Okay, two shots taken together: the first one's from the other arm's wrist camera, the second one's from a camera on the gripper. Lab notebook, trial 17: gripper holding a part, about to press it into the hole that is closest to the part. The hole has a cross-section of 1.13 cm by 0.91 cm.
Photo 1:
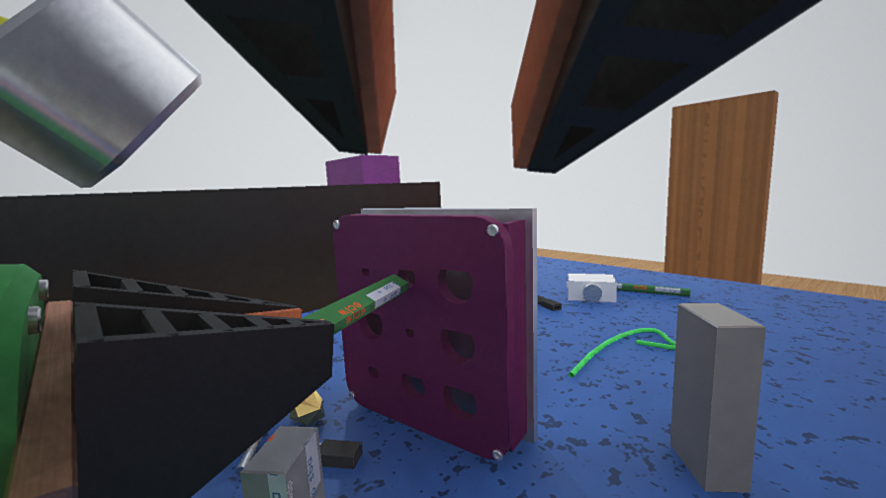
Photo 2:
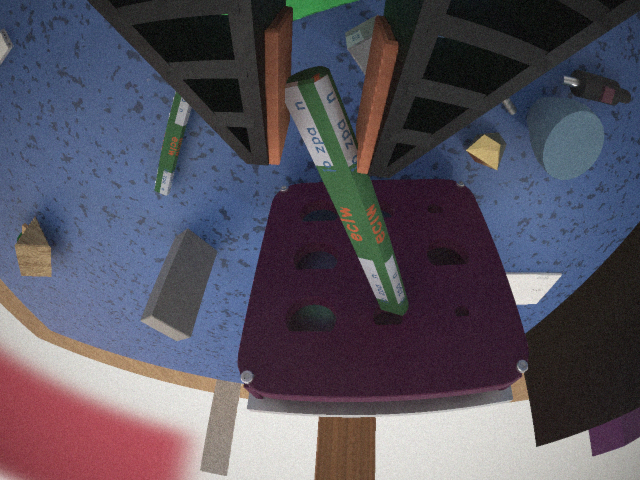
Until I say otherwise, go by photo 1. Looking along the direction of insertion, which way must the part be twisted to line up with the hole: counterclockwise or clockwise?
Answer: counterclockwise

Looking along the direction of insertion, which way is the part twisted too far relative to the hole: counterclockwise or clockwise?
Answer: clockwise

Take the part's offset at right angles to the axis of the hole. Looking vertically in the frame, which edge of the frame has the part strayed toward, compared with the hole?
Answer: The bottom edge

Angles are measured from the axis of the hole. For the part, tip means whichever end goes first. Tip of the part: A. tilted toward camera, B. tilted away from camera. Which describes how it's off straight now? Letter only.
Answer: B

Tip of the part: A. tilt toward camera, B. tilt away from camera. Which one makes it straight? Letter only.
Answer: A

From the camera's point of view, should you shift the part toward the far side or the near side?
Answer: The near side

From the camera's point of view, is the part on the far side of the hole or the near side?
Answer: The far side

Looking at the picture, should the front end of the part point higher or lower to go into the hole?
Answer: lower

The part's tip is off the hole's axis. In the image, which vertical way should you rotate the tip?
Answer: Down

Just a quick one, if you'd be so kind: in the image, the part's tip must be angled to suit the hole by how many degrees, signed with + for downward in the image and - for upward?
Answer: +4.7°
